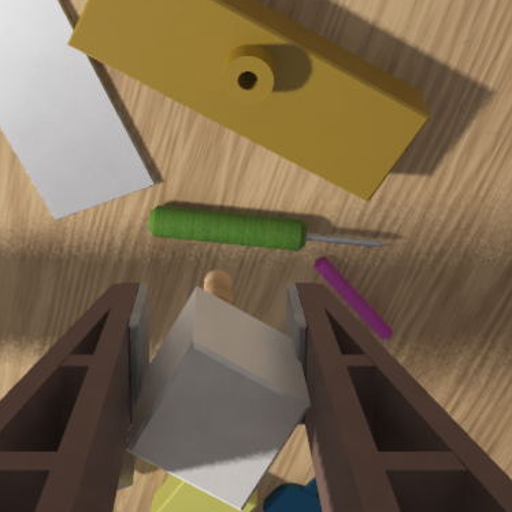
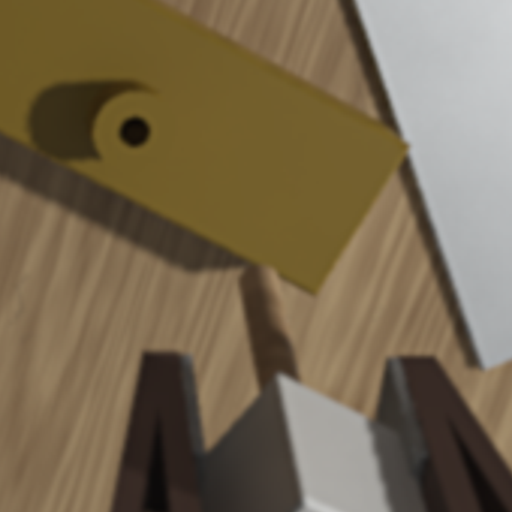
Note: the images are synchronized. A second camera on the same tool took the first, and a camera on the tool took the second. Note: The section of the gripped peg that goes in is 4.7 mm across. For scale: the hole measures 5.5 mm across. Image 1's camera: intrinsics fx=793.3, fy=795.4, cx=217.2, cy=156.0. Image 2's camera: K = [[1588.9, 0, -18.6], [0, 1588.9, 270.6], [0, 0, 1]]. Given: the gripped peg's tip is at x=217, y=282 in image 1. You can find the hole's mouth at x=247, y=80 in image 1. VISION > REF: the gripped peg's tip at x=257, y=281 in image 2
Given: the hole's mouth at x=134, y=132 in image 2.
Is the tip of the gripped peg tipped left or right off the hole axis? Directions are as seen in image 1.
Left
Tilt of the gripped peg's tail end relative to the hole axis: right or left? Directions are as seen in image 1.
Right
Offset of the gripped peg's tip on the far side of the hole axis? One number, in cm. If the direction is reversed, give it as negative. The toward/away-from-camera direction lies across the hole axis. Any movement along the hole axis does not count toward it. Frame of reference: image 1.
0.36
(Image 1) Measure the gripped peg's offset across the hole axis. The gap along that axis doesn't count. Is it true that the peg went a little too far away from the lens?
Yes
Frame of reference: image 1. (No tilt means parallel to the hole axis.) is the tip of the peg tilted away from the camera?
yes
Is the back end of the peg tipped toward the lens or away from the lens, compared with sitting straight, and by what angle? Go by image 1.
Toward the lens, 16°
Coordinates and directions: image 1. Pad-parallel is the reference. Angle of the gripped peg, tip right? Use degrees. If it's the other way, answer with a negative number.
0
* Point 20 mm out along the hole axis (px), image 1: x=243, y=109
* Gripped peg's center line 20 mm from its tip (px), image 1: x=217, y=327
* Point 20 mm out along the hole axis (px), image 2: x=153, y=161
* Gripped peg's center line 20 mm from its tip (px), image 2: x=279, y=387
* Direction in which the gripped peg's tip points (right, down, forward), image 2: [0.02, -0.57, 0.82]
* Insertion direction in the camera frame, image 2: [-0.06, -0.32, 0.95]
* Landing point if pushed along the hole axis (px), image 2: x=141, y=112
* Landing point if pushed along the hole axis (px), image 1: x=244, y=92
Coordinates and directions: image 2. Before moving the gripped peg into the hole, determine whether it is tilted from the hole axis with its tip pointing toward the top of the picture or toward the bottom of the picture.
Up
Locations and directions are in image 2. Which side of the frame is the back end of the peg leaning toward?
Left
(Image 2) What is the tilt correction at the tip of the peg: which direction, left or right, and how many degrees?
Left, 5°
